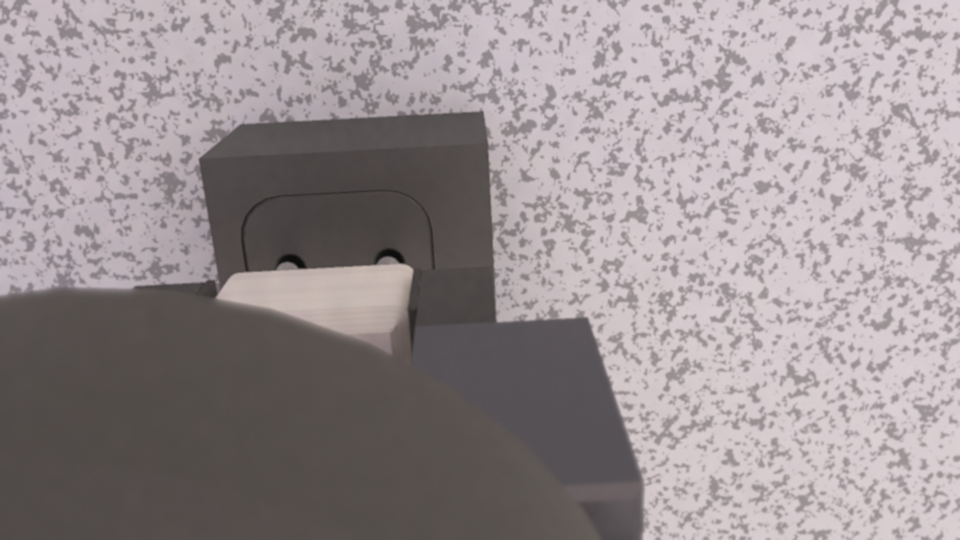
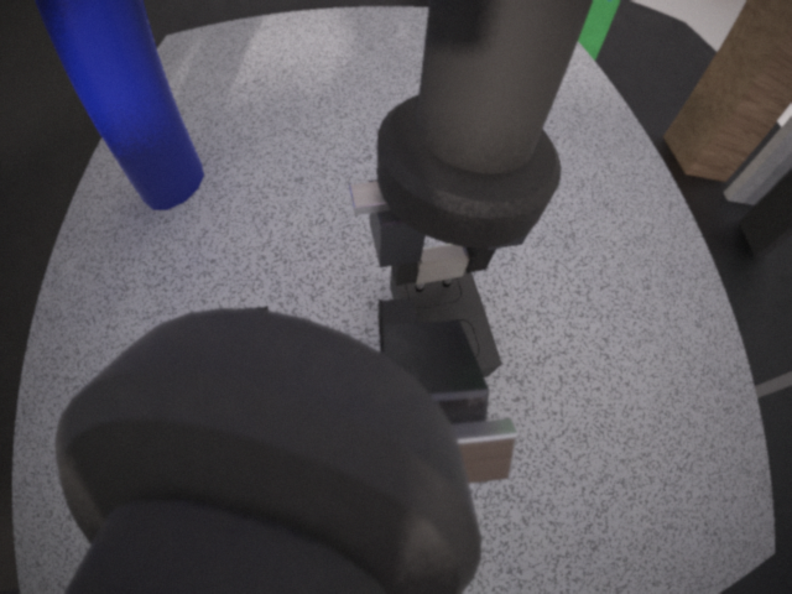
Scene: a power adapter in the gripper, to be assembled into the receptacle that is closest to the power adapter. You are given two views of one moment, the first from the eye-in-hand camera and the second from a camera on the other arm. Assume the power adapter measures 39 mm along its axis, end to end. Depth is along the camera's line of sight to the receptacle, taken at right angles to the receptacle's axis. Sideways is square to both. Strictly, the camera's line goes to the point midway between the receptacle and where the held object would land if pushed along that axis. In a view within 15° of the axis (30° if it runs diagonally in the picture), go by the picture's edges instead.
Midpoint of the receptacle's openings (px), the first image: (340, 265)
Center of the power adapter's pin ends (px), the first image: (338, 269)
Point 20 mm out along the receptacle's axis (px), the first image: (325, 306)
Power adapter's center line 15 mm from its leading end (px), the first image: (327, 299)
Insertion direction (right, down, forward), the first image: [-0.03, -0.35, 0.94]
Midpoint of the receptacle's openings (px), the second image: (432, 285)
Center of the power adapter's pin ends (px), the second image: (433, 283)
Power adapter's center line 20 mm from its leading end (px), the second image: (437, 269)
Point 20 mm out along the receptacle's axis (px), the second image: (437, 271)
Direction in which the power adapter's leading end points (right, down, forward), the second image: [-0.05, 0.42, 0.91]
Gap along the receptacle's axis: 2.5 mm
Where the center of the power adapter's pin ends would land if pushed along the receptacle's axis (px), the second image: (432, 285)
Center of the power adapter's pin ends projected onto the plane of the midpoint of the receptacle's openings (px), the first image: (340, 265)

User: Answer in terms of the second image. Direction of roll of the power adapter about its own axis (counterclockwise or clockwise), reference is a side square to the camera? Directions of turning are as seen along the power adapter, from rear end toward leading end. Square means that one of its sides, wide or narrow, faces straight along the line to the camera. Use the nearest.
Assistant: Counterclockwise

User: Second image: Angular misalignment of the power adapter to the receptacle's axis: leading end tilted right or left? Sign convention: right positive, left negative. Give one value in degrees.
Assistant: 0

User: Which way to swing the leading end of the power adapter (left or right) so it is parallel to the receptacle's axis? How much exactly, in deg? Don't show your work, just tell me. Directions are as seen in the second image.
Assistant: 0°
